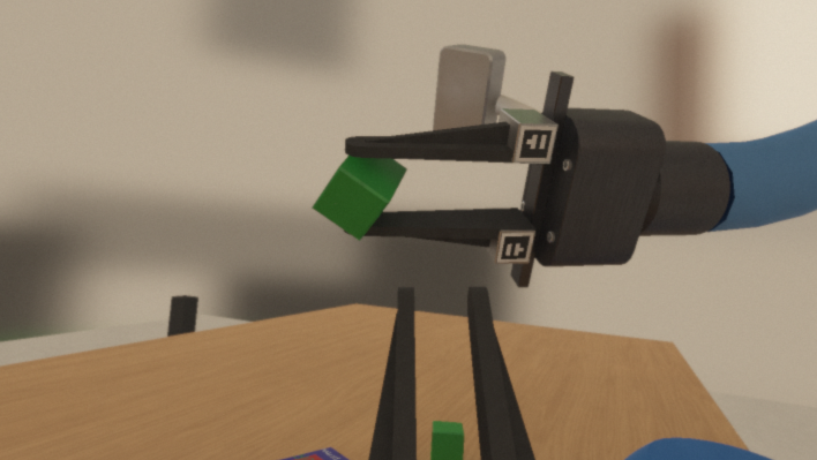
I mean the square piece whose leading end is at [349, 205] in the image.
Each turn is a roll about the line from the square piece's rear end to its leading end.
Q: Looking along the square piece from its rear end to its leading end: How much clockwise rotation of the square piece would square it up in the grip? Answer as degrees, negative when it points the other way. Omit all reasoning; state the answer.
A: 30

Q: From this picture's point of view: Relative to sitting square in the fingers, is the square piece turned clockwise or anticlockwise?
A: Clockwise
